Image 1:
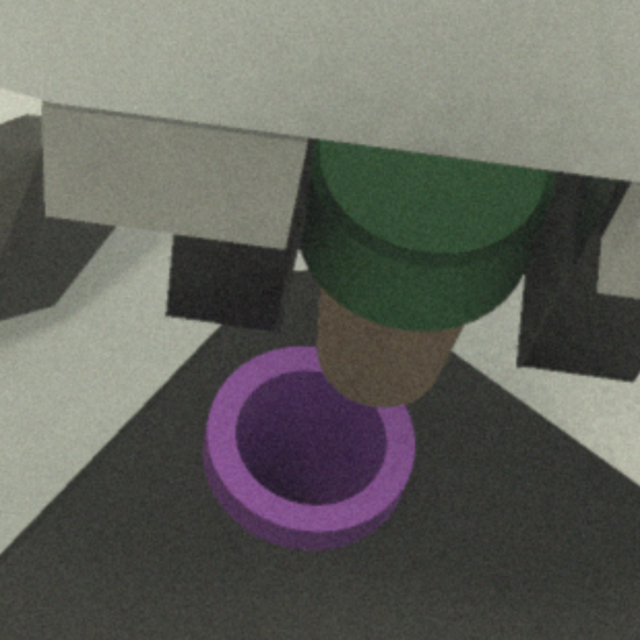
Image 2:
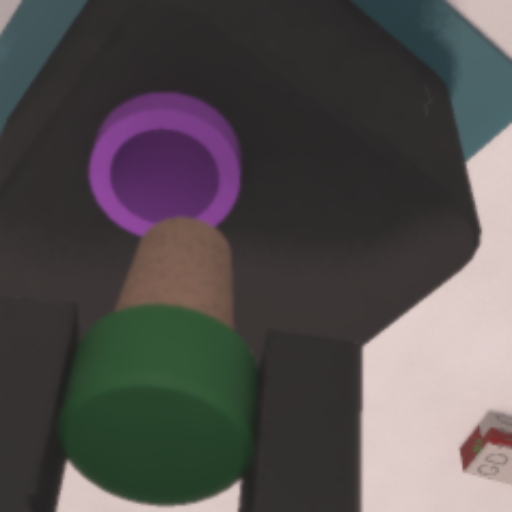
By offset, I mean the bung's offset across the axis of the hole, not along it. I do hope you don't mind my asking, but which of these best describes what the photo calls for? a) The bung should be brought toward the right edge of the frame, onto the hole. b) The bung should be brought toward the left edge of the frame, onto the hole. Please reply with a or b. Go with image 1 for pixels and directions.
b
